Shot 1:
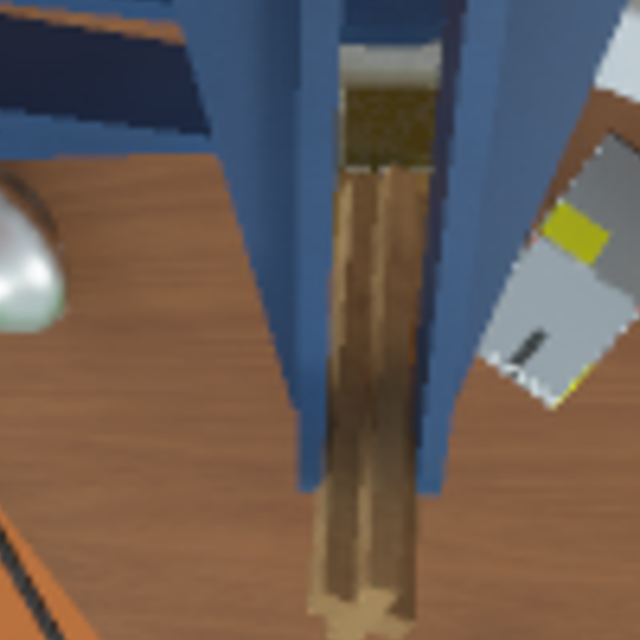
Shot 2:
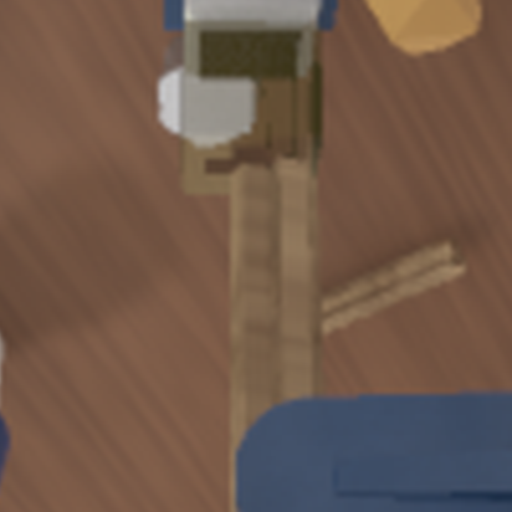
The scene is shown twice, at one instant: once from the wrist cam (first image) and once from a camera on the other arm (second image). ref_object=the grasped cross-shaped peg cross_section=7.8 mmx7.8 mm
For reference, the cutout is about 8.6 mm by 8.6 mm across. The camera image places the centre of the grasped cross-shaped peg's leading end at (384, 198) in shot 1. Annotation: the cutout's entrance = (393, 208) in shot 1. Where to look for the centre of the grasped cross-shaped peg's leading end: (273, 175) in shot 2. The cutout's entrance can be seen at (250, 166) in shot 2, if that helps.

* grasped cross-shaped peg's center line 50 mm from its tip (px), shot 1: (361, 613)
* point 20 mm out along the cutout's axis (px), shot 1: (395, 354)
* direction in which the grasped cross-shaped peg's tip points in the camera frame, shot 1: [0.08, -0.79, 0.61]
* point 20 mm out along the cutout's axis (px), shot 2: (251, 366)
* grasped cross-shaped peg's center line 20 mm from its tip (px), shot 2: (277, 374)
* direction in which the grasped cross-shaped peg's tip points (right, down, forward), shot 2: [0.02, -0.90, 0.44]
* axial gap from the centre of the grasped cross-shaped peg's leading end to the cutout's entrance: 1.4 mm
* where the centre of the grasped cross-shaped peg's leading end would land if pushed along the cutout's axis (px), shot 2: (273, 162)
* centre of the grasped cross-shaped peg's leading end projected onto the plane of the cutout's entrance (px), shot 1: (384, 189)
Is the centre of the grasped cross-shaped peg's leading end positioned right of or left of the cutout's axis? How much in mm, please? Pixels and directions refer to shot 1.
left, 0.8 mm
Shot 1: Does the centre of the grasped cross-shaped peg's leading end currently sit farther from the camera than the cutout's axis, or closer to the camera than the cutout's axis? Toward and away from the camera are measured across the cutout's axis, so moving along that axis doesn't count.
closer
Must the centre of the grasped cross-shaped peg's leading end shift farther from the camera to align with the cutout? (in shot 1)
yes
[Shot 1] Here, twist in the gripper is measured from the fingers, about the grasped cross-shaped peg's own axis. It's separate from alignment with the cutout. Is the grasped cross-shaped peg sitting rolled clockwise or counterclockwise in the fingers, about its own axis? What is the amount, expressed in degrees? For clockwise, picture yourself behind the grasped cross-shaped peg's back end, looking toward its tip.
clockwise, 23.5°
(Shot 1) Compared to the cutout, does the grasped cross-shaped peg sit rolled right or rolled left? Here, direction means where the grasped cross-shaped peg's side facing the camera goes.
right
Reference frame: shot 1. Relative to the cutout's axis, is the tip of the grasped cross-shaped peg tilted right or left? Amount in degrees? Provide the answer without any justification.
right, 2.4°
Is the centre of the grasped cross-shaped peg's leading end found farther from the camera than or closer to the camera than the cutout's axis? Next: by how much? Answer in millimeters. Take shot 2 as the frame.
closer, 0.8 mm
